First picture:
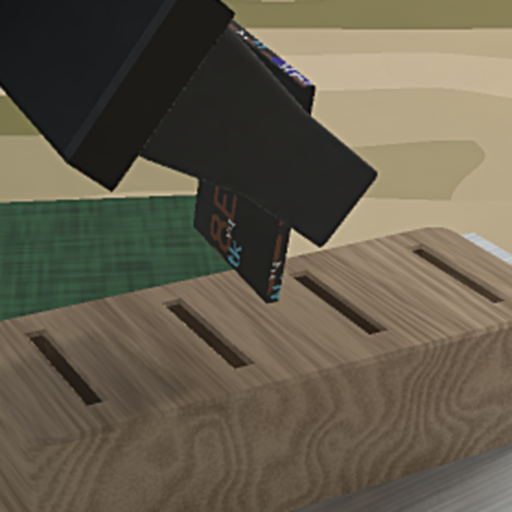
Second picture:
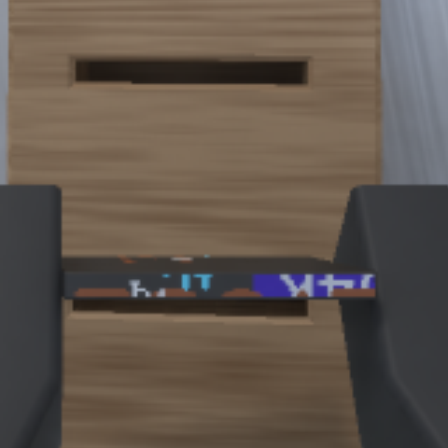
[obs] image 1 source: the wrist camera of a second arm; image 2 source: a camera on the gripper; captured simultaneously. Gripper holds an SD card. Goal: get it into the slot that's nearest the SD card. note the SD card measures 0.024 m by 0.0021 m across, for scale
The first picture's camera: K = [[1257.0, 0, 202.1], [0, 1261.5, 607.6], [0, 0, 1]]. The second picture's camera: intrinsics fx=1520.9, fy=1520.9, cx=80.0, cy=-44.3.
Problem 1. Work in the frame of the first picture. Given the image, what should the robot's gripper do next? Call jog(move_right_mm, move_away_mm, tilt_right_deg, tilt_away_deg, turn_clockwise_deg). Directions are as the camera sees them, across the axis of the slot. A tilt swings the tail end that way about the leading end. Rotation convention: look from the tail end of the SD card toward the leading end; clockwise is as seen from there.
jog(-4.3, -2.4, -7, 5, 1)
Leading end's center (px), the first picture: [233, 263]
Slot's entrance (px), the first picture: [206, 331]
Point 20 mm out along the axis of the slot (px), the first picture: [205, 206]
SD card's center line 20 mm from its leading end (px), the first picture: [252, 136]
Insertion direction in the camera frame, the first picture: [0.01, 0.78, 0.62]
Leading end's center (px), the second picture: [183, 266]
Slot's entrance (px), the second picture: [189, 303]
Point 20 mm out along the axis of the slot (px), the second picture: [178, 334]
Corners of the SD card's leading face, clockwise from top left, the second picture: [59, 255], [306, 255], [306, 277], [59, 277]
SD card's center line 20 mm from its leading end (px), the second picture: [204, 277]
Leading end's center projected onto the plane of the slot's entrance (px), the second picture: [188, 255]
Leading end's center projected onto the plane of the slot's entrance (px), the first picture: [233, 324]

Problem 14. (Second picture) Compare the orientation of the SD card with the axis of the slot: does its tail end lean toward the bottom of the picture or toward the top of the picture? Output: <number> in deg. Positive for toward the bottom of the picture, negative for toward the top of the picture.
-4

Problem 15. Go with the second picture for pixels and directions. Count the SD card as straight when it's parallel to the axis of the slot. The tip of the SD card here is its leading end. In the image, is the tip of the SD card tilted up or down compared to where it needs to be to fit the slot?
down

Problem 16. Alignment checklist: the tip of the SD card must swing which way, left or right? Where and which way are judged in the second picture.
right
